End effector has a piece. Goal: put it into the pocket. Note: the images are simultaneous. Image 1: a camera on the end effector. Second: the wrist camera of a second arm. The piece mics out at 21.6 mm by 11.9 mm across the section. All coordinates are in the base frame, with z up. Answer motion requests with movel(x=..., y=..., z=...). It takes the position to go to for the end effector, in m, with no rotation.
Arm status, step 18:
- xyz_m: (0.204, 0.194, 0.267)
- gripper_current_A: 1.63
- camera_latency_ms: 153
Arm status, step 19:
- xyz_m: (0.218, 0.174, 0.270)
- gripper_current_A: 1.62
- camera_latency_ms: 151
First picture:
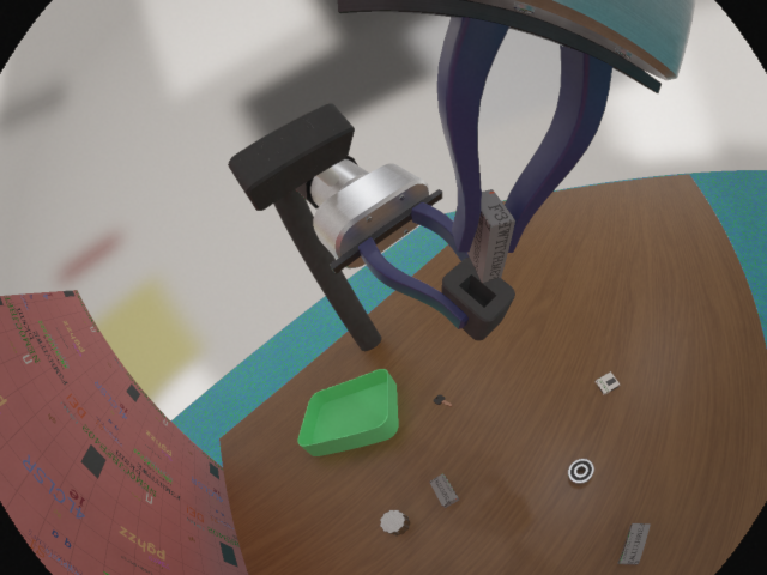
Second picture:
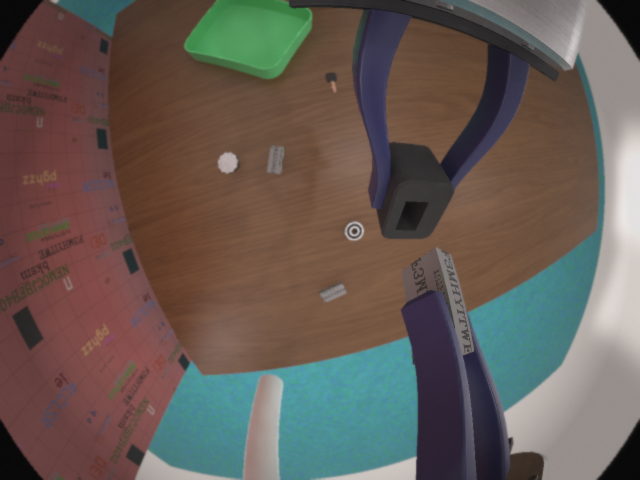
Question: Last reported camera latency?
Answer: 151 ms
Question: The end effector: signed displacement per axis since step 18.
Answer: (0.014, -0.020, 0.003)
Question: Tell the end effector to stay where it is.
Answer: movel(x=0.218, y=0.174, z=0.270)
